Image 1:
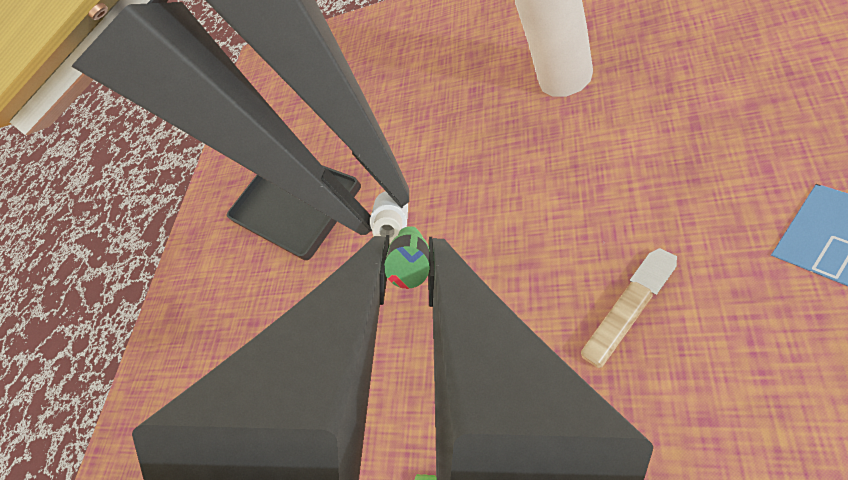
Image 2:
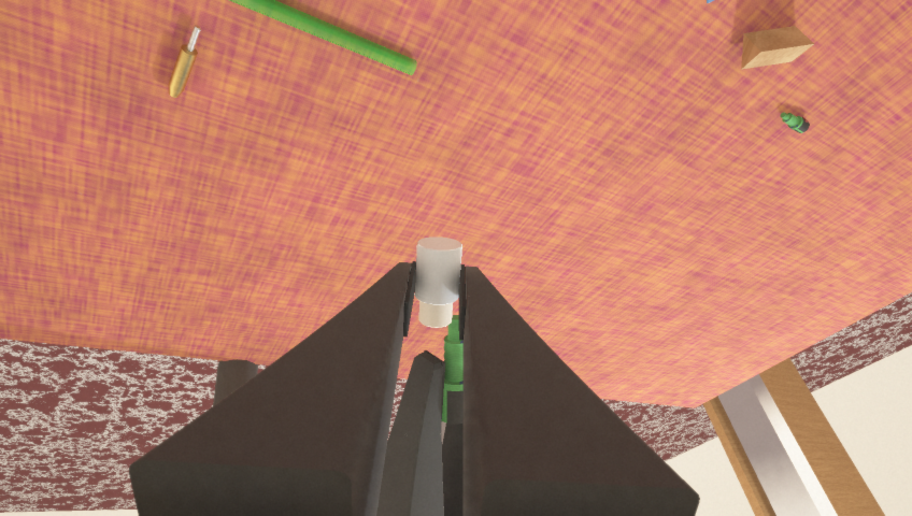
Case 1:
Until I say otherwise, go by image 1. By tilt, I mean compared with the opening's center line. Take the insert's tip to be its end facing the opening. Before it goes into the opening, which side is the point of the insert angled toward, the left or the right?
It's angled toward the right.

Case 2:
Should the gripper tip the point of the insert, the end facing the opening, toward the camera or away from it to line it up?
Toward the camera

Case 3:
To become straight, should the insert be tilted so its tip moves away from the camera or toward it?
It should be tilted so its tip moves toward the camera.

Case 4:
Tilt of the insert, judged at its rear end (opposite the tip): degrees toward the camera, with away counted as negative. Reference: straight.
6°

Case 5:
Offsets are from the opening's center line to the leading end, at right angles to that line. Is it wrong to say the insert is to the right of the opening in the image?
No
